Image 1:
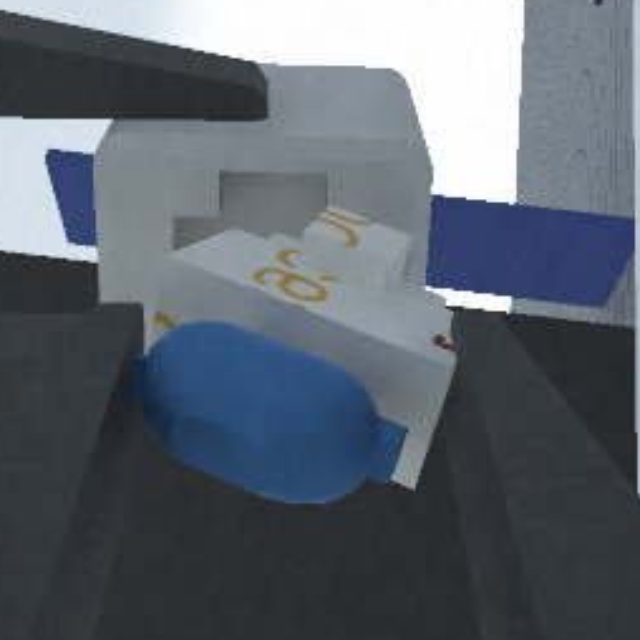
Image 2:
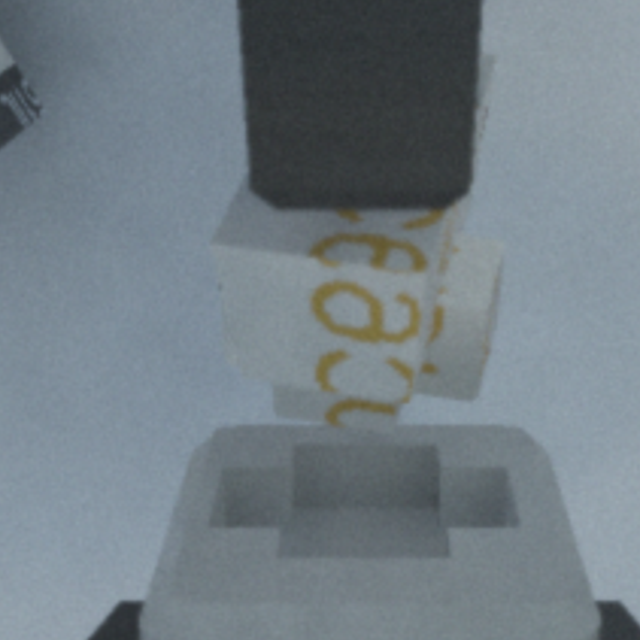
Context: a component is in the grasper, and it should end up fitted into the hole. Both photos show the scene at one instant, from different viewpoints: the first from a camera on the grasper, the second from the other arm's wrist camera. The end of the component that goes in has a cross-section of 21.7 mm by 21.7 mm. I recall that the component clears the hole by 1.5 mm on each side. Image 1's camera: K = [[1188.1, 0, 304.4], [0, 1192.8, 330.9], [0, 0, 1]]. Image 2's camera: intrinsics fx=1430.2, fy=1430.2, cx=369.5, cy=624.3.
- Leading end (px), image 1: [351, 299]
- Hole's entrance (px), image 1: [272, 268]
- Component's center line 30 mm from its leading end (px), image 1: [250, 420]
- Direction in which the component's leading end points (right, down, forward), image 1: [0.36, -0.41, 0.84]
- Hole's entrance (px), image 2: [364, 495]
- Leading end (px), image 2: [362, 349]
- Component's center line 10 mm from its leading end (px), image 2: [364, 249]
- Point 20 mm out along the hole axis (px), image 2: [364, 252]
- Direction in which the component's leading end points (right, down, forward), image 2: [-0.02, 0.67, 0.74]
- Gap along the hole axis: 9.5 mm
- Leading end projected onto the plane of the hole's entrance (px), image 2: [362, 454]
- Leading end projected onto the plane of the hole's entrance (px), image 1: [349, 268]
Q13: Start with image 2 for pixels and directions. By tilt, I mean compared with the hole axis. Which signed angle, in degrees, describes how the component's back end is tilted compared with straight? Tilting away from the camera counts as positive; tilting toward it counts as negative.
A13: -20.7°
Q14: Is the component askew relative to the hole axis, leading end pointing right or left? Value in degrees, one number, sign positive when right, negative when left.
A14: -1.0
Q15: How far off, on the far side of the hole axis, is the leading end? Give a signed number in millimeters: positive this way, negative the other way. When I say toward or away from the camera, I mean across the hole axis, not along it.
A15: 9.6
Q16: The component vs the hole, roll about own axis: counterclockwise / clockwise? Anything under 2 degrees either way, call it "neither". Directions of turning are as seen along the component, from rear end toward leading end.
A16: Clockwise
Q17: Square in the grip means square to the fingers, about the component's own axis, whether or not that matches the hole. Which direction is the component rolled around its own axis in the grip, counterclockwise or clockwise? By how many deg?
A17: Clockwise, 11.7 degrees
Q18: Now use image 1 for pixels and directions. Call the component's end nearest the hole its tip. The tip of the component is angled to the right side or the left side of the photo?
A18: It is angled to the right side.
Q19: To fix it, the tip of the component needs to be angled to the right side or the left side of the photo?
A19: It needs to be angled to the left side.
